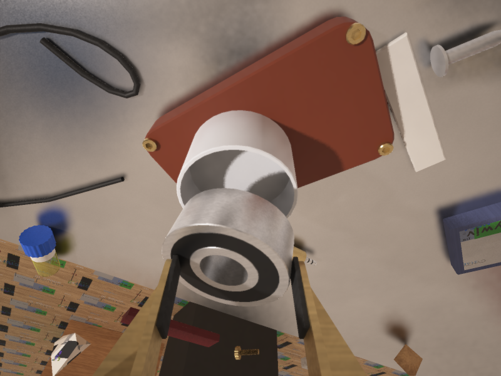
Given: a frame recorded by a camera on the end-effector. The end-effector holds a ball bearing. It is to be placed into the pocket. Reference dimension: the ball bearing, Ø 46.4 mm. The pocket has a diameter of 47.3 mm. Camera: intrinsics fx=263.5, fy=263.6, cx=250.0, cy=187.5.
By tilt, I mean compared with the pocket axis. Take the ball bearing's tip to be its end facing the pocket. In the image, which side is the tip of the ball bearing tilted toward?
Right
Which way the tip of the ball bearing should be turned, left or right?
It should be turned to the left.
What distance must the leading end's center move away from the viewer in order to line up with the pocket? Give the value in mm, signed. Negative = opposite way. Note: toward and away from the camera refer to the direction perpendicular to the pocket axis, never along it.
-8.2
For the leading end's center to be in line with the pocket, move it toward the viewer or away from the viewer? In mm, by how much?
8.2 mm toward
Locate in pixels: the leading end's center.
(236, 233)
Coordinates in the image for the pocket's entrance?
(237, 198)
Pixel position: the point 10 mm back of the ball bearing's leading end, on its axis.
(229, 253)
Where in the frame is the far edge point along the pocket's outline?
(233, 234)
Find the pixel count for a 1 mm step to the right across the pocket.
2.4
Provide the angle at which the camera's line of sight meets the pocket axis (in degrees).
43
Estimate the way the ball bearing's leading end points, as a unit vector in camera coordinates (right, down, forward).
[0.21, -0.61, 0.77]
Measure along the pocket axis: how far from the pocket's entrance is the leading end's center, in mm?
12.1 mm
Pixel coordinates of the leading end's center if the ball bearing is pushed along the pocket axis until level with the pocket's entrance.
(238, 212)
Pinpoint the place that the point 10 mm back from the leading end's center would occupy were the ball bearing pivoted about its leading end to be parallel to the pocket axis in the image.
(234, 254)
